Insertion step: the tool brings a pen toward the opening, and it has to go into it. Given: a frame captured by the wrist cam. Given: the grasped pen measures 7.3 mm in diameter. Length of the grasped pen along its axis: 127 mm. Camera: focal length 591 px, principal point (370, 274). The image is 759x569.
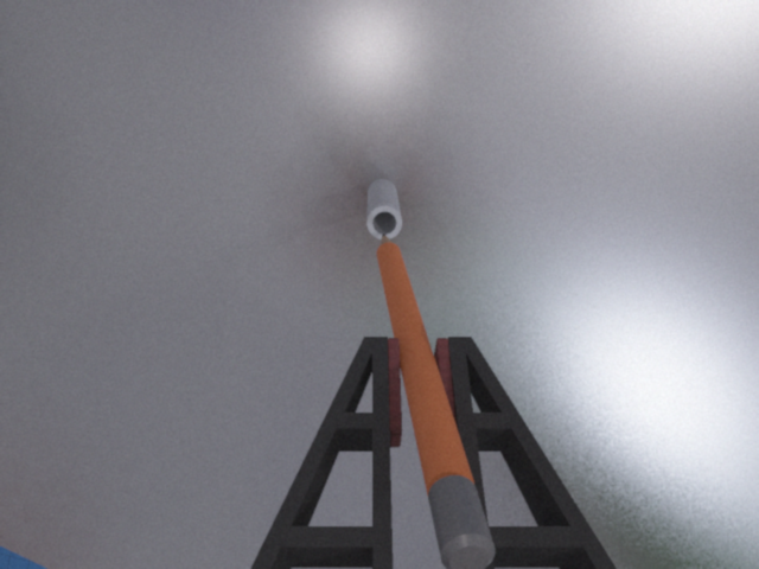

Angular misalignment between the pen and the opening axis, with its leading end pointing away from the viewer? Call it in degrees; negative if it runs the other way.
-3

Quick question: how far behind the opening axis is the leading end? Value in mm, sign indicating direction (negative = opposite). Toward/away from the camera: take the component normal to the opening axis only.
3

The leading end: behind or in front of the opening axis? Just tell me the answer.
behind

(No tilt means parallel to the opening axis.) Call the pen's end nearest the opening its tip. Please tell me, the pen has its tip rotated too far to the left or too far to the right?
Too far to the left.

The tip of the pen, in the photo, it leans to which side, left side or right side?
left
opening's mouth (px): (384, 223)
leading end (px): (383, 234)
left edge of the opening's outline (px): (372, 224)
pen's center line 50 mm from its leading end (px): (401, 301)
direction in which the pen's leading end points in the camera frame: [-0.07, -0.40, 0.92]
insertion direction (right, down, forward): [0.00, -0.36, 0.93]
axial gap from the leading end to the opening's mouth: 2 mm
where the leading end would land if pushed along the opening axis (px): (383, 232)
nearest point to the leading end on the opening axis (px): (384, 224)
